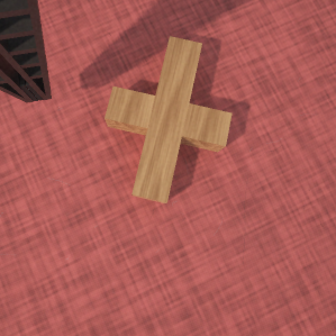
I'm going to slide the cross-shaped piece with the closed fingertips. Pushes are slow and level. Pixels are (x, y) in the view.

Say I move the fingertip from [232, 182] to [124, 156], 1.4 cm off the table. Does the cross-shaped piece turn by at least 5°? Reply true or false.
true
